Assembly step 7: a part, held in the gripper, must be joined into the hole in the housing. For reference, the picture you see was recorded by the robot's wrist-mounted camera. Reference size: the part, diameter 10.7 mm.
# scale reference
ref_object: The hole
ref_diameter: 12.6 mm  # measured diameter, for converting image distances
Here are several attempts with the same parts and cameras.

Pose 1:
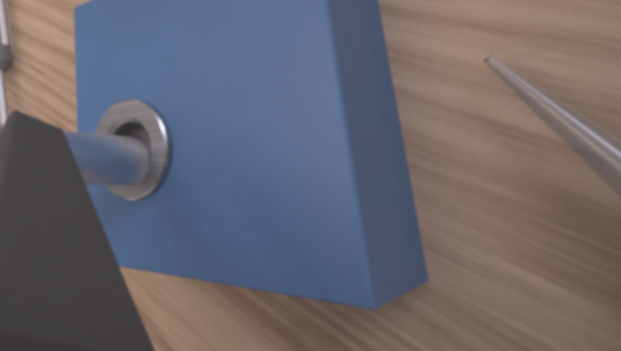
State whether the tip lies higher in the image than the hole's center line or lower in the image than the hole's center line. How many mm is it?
Lower, 3 mm
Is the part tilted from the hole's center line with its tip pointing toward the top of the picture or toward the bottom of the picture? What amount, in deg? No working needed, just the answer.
Down, 1 degree
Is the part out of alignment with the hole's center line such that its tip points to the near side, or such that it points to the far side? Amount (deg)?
Far side, 3 degrees
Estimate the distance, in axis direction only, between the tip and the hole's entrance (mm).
0 mm

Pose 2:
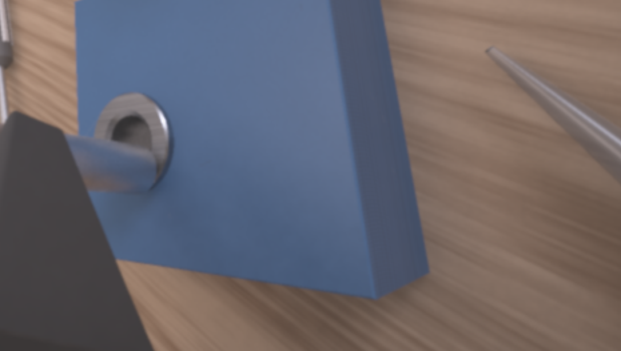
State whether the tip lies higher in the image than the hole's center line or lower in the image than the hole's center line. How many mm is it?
Lower, 6 mm
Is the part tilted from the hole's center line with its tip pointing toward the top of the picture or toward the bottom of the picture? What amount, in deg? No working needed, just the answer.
Down, 5 degrees
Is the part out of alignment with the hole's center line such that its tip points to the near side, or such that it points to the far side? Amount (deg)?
Near side, 1 degree
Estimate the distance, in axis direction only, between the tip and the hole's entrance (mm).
1 mm

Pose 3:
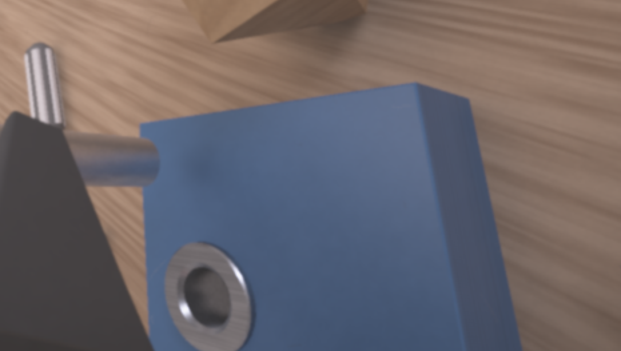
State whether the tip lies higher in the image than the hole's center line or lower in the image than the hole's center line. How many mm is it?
Higher, 29 mm
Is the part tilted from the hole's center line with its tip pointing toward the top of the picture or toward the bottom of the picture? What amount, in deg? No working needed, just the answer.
Down, 1 degree
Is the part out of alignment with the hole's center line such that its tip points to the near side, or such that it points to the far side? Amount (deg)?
Far side, 1 degree
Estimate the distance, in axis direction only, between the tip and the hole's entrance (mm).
15 mm

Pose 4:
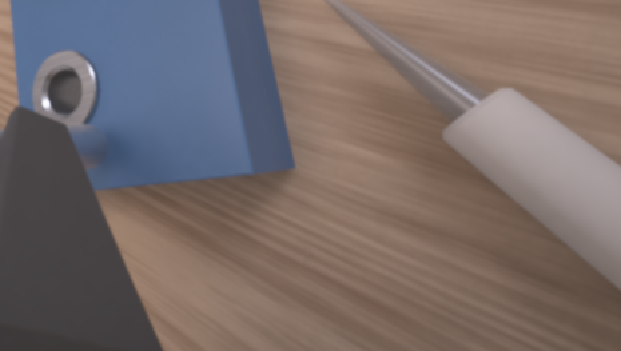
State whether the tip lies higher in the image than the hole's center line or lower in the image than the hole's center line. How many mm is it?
Lower, 14 mm
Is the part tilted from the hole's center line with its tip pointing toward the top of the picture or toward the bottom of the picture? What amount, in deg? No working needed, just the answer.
Up, 2 degrees
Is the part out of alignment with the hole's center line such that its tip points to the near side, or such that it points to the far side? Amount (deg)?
Far side, 16 degrees
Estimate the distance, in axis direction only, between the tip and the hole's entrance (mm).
4 mm

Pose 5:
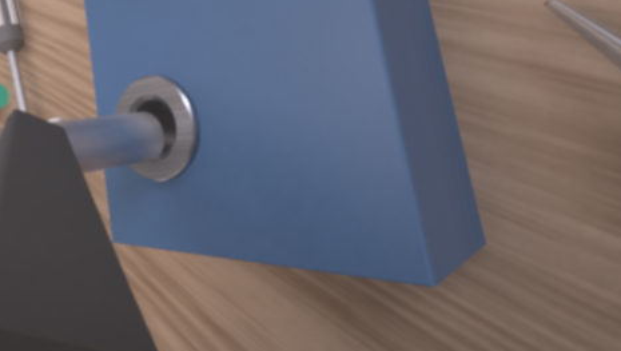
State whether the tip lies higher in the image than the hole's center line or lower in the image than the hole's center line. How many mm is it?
Lower, 2 mm
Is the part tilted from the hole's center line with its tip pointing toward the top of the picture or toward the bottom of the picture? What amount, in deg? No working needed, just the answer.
Up, 2 degrees
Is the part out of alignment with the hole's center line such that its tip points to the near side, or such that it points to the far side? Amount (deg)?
Near side, 3 degrees
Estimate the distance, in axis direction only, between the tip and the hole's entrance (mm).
0 mm
